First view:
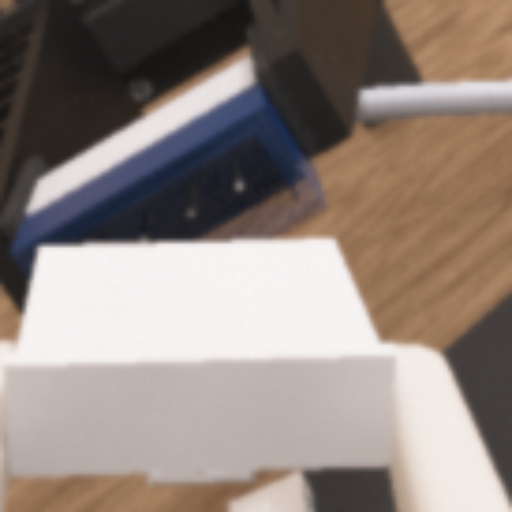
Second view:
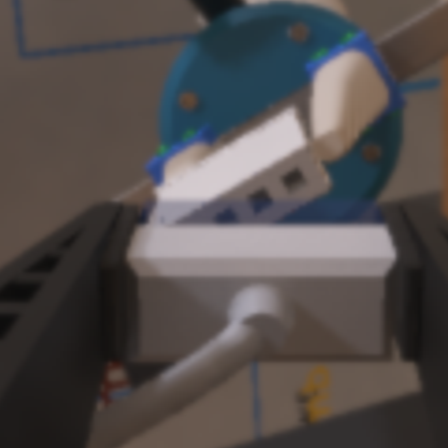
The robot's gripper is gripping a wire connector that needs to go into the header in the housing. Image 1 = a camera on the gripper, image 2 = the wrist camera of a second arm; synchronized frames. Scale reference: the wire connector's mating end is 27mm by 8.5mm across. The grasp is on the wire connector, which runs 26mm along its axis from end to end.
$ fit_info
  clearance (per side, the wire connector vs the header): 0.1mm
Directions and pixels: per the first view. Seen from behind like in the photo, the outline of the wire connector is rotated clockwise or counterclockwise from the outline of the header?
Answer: clockwise

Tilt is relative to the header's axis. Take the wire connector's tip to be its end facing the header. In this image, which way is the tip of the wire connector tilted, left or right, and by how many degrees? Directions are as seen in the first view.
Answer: Left, 2.6 degrees

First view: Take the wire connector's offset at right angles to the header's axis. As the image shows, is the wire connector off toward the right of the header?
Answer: Yes

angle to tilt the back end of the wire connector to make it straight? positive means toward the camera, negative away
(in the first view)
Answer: -1.6°

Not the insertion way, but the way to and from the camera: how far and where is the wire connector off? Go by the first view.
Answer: 1.4 mm too close to the camera

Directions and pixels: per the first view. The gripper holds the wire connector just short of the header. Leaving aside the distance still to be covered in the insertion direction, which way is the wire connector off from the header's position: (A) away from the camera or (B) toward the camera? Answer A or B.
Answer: B

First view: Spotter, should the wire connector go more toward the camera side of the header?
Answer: No
